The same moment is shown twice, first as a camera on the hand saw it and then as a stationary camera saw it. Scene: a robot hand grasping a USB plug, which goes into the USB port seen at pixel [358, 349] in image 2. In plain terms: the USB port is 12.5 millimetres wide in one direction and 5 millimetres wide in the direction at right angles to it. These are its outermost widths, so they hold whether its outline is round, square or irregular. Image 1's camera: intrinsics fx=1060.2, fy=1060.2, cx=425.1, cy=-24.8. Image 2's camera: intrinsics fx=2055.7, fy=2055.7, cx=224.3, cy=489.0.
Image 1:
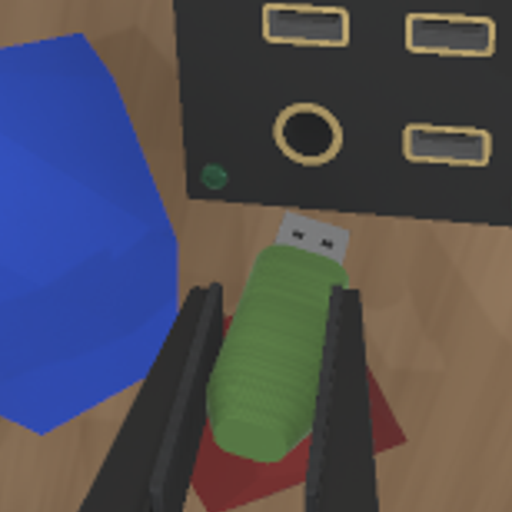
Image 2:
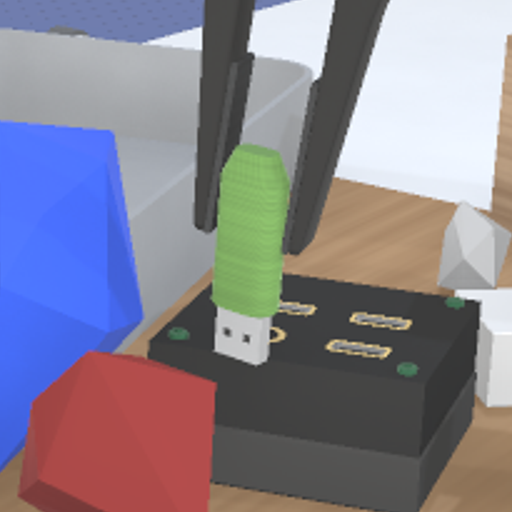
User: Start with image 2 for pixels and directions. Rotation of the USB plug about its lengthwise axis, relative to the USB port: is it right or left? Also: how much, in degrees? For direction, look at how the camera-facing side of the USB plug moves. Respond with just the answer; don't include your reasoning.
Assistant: 16° left

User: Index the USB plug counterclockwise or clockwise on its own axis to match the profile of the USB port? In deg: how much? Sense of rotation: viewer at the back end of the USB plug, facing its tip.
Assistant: 16° counterclockwise

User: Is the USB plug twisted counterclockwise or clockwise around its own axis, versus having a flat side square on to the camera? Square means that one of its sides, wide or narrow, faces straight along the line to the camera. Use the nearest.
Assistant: Clockwise

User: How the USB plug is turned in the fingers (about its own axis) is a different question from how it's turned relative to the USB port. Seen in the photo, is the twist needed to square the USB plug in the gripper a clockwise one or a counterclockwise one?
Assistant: It's a counterclockwise twist.

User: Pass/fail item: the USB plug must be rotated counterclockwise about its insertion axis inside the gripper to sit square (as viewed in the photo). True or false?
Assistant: True

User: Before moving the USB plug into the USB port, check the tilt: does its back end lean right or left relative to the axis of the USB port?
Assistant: Right

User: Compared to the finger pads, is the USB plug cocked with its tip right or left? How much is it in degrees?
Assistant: 5° right

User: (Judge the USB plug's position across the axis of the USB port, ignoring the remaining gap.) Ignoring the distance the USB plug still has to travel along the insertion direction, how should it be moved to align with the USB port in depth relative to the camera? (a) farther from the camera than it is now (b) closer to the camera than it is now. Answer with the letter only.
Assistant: a

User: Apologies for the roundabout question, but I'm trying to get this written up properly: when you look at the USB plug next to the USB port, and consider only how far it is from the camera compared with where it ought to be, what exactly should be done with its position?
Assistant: Move it farther from the camera
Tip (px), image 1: [315, 230]
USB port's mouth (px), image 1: [446, 145]
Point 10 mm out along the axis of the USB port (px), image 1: [440, 176]
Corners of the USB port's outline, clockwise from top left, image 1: [410, 129], [484, 134], [483, 161], [410, 155]
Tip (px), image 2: [240, 355]
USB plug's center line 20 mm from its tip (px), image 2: [247, 273]
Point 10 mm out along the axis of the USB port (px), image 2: [361, 308]
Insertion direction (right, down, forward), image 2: [-0.04, 0.91, 0.42]
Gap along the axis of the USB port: 1 mm
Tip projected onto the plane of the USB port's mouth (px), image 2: [240, 360]
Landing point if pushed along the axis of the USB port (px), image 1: [316, 226]

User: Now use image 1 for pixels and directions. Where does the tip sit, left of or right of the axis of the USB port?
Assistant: Left

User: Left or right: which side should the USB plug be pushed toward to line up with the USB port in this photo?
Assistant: right

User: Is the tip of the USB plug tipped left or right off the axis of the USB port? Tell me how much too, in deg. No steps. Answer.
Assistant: 3° left

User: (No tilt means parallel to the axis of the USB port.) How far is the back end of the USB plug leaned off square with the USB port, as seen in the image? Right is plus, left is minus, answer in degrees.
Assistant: 3°
